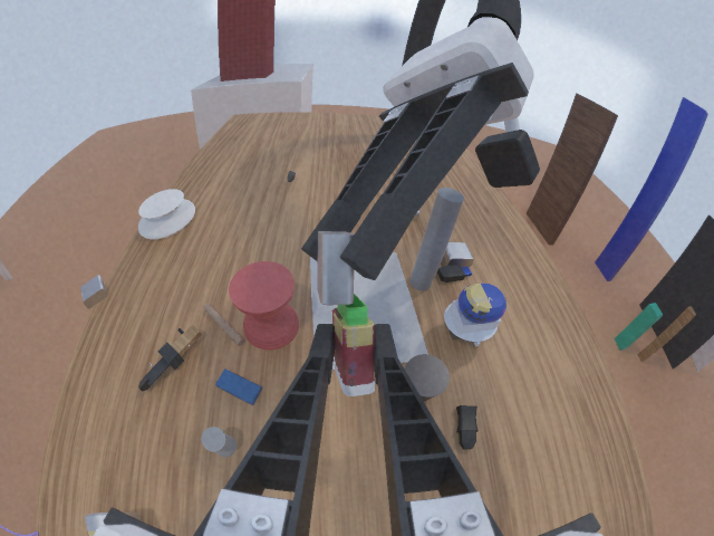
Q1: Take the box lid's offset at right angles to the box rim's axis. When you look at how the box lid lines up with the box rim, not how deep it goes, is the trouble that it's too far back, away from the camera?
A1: No
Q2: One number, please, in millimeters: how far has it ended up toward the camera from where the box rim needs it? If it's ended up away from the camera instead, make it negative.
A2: +7.9 mm
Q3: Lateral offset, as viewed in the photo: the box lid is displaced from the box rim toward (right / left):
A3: Left
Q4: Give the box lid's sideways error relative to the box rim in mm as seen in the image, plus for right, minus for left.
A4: -8.6 mm
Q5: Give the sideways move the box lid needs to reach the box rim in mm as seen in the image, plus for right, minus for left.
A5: +8.6 mm
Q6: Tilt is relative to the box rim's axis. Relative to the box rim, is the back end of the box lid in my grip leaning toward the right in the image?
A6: Yes
